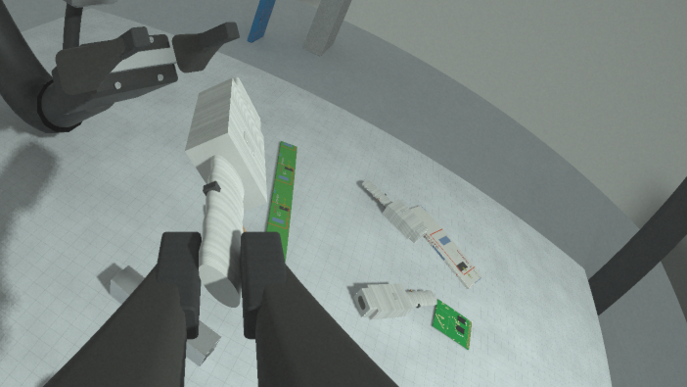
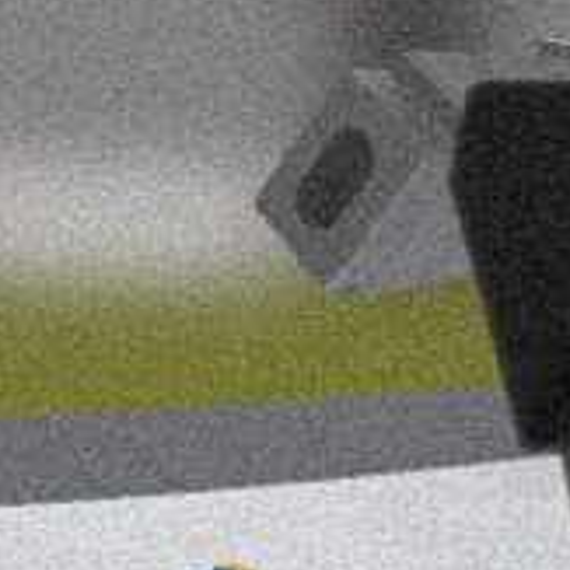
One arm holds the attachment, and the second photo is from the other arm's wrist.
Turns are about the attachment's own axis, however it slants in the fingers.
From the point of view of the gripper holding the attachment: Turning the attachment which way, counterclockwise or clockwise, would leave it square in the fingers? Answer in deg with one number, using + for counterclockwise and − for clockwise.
-27.3
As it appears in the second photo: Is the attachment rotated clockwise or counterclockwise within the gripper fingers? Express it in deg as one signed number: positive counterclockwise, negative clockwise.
-27.3
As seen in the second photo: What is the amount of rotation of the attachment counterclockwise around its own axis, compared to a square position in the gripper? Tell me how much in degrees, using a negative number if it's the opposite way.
-27.3
